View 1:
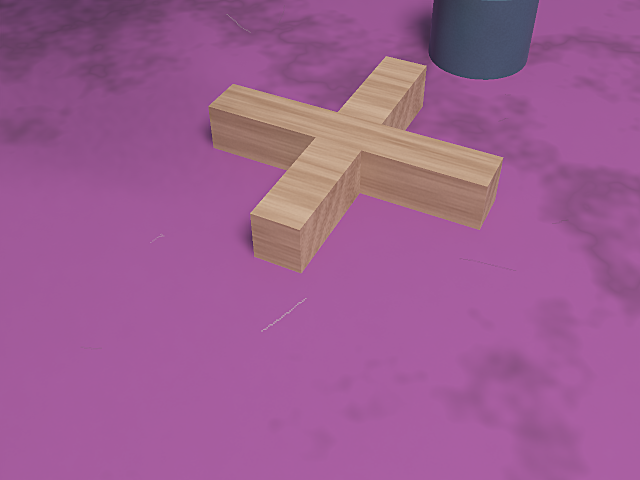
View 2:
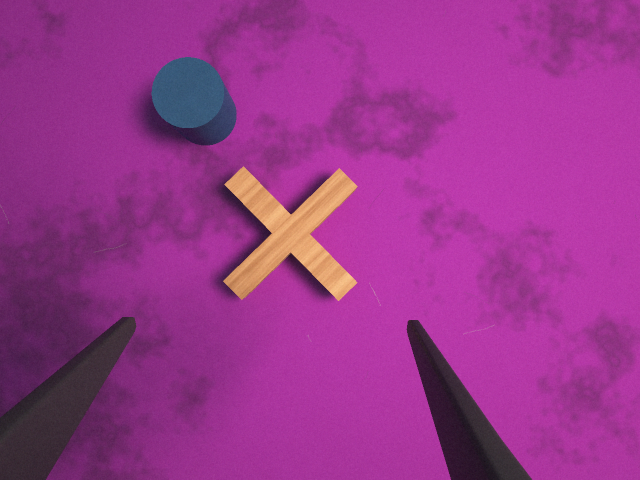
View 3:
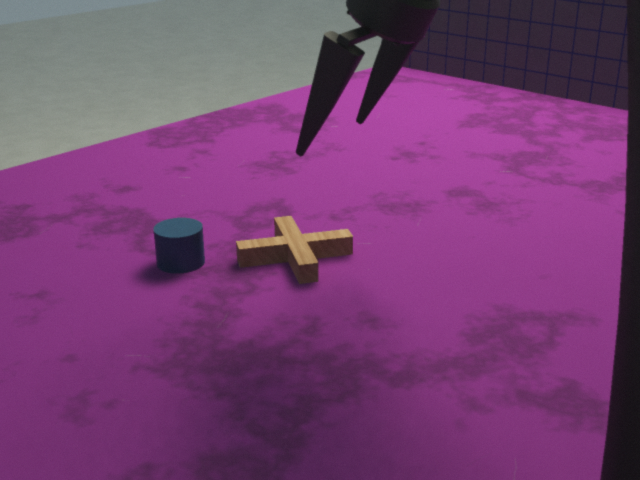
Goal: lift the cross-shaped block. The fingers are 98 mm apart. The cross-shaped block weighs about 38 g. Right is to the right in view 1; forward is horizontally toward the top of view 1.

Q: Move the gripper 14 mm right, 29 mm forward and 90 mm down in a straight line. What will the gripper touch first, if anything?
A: Nothing
